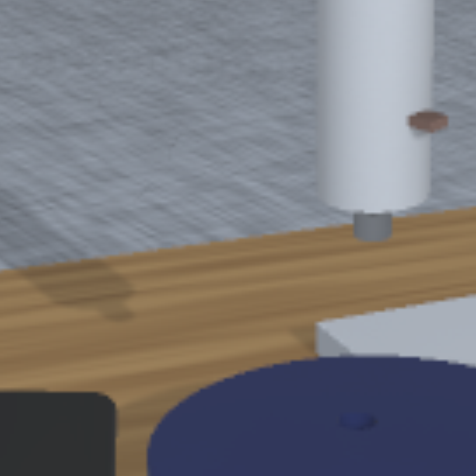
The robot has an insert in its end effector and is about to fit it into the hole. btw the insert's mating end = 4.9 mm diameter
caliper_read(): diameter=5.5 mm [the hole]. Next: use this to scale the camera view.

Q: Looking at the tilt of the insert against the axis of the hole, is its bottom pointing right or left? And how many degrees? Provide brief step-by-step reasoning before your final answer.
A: Bottom at (372, 234)
20 mm back along its center line: (374, 82)
If it were straight, that would be at (377, 81)
The difference has a component of 3.5 px left
At about 8.17 px/mm, that's 3.5 / 8.17 = 0.4 mm
Its upper end leans asin(0.4 / 20) = 1° that way, so its bottom points right
Answer: right, 1°
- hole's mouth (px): (356, 421)
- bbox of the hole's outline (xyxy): [336, 412, 377, 429]
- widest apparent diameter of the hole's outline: 41 px
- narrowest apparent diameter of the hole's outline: 17 px
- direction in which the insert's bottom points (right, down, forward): [0.03, 0.88, 0.47]
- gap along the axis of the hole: 26.4 mm
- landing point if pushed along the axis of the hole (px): (366, 421)
